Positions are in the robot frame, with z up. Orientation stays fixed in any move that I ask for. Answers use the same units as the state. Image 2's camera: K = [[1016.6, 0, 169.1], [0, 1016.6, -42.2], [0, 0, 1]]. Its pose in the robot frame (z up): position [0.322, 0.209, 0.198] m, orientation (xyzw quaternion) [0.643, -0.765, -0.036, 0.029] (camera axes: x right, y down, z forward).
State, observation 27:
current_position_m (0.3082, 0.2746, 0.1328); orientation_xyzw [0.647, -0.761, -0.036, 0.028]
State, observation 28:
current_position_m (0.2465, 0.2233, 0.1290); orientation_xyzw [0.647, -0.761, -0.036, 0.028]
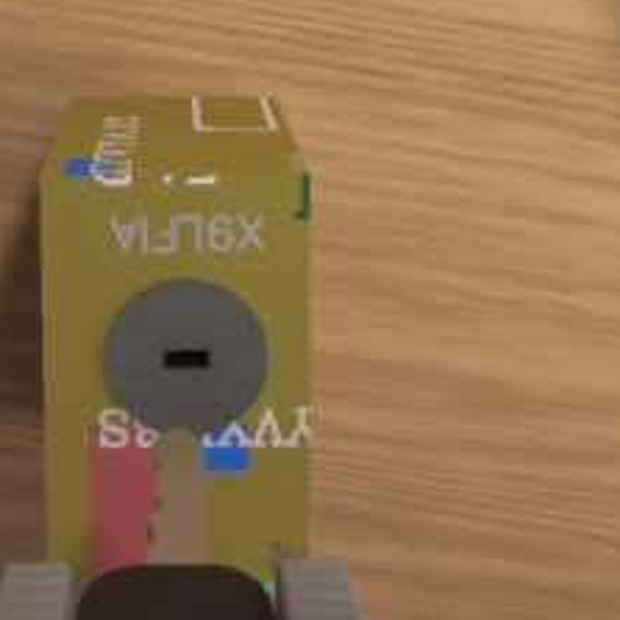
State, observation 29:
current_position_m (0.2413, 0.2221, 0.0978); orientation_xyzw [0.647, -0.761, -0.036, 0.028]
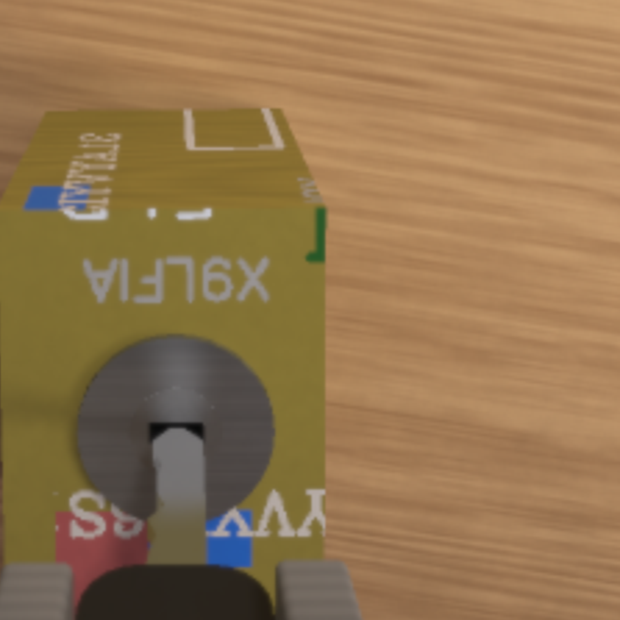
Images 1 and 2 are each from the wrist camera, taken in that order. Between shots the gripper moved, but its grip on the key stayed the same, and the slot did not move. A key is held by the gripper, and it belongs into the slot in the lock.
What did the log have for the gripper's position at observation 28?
(0.2465, 0.2233, 0.1290)
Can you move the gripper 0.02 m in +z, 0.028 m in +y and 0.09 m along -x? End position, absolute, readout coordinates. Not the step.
(0.1513, 0.2501, 0.1178)
